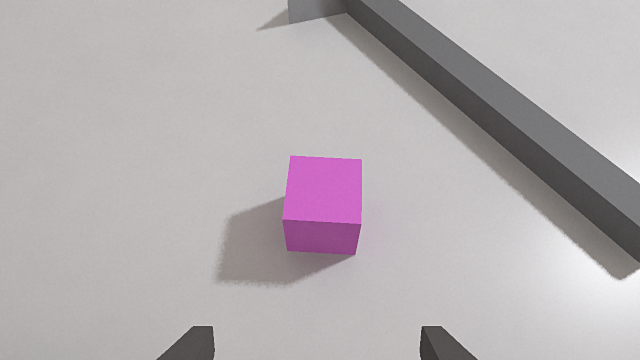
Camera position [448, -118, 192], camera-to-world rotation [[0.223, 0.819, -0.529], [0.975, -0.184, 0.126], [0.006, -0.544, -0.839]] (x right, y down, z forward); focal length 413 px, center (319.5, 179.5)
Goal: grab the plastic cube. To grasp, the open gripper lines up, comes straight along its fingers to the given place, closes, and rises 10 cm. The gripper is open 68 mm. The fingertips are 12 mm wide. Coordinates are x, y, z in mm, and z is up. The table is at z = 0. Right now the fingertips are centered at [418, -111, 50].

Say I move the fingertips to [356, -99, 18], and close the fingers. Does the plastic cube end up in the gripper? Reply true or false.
true

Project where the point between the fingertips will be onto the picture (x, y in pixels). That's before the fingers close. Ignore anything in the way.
[313, 212]

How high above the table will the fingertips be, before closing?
18 mm
